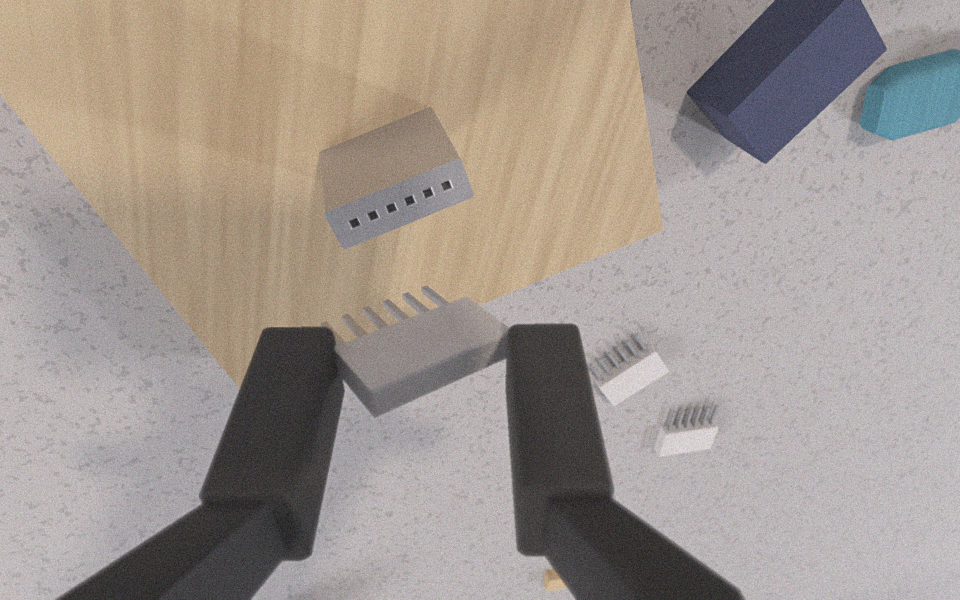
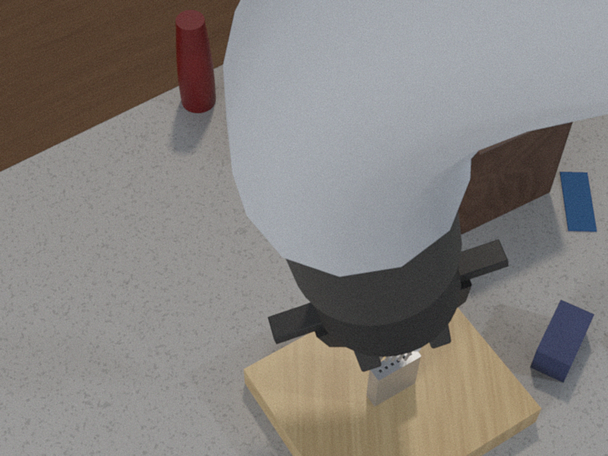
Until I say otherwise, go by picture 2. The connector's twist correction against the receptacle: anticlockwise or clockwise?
The twist correction is anticlockwise.

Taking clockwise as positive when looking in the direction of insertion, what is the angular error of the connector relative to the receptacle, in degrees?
17°

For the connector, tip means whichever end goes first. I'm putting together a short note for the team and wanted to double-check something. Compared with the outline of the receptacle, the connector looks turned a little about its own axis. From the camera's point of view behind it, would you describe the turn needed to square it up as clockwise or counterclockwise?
Counterclockwise

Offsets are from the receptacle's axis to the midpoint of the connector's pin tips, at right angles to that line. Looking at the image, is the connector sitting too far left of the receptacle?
Yes

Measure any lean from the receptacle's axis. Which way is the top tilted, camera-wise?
Away from the camera.

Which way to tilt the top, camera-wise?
Toward the camera.

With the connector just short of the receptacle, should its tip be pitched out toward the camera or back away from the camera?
Back away from the camera

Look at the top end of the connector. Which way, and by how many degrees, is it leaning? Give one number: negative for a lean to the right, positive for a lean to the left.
-17°

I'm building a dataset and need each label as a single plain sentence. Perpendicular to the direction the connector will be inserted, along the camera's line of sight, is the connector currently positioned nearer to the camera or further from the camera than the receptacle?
It is positioned nearer to the camera.
